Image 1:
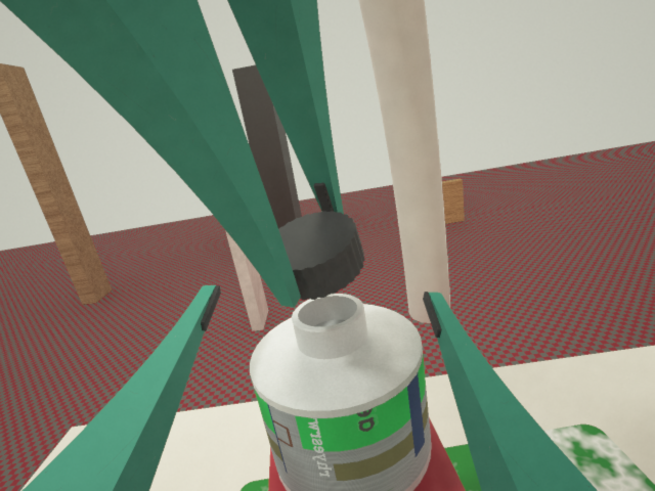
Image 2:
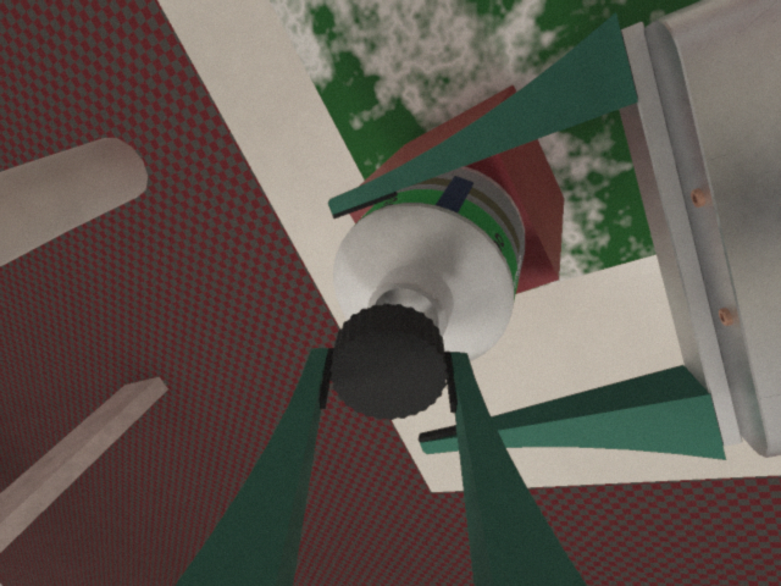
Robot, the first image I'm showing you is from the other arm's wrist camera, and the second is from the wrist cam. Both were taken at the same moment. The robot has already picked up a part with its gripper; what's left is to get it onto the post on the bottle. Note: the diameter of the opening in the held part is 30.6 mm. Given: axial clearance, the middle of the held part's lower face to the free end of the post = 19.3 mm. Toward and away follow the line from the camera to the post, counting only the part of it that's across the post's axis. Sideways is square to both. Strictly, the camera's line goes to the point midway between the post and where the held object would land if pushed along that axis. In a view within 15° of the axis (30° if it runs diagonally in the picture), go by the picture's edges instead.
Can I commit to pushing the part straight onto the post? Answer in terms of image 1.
No. Swing the part's rear end 9° right and 15° away from the camera, pivoting on its leading end. Then push it straight on.
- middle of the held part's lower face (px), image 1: (319, 266)
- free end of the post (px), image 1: (327, 310)
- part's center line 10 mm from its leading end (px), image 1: (311, 246)
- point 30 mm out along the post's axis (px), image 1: (314, 240)
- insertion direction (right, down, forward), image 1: [0.17, 0.93, 0.33]
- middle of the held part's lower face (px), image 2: (389, 349)
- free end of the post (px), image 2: (405, 317)
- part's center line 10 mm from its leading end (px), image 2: (389, 369)
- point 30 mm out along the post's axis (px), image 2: (378, 370)
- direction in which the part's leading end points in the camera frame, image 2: [0.01, -0.52, 0.85]
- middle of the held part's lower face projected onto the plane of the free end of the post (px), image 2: (406, 317)
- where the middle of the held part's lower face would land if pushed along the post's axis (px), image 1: (328, 310)
